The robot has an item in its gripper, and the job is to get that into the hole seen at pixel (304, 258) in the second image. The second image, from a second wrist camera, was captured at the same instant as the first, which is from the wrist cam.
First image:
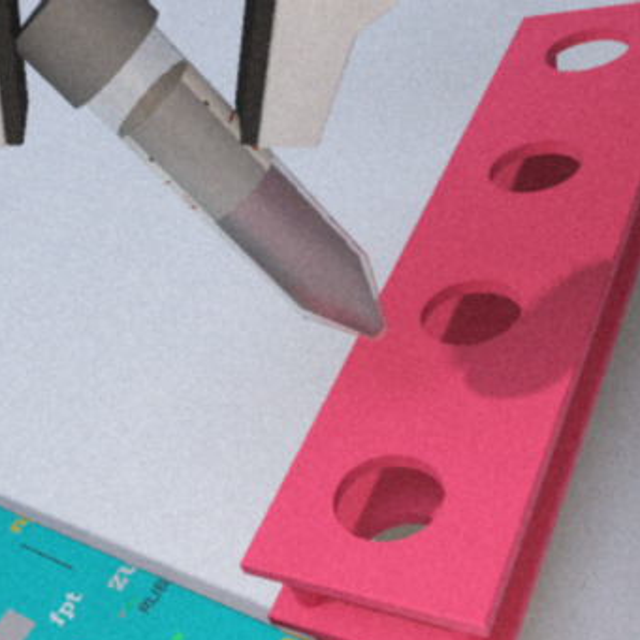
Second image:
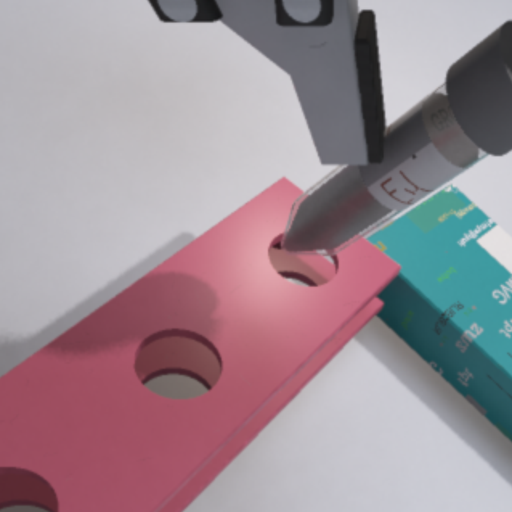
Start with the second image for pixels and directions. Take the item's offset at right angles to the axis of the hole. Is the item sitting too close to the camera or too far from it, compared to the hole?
Too close
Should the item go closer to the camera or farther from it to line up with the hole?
Farther
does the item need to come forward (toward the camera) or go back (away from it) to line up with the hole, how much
back, 14.6 mm
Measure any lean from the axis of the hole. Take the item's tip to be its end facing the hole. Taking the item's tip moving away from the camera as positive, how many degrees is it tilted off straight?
6°
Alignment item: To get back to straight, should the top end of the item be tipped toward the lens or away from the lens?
The top end should be tipped 6° away from the lens.
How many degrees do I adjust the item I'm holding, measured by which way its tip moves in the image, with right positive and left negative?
24°
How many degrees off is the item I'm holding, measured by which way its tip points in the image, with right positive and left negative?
-24°
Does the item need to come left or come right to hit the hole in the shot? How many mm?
Right, 3.8 mm
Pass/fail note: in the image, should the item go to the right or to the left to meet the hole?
To the right
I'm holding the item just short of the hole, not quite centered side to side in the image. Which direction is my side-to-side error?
Leftward.
